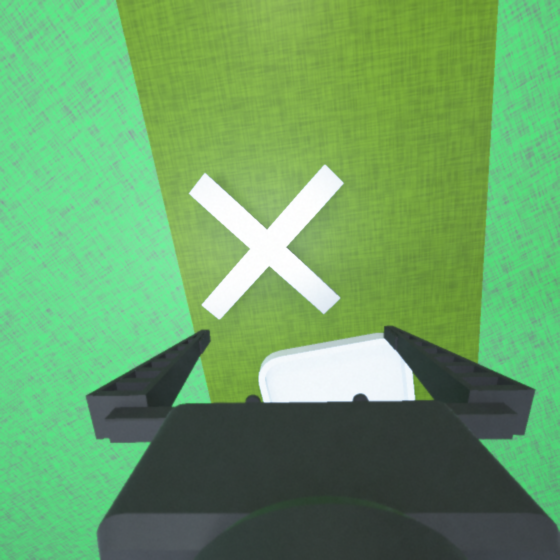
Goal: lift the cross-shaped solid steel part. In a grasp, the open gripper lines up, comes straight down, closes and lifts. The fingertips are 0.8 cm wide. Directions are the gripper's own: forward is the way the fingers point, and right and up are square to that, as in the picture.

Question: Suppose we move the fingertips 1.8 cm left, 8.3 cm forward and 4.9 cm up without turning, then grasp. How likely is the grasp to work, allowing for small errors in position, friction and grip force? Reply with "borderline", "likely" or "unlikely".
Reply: likely
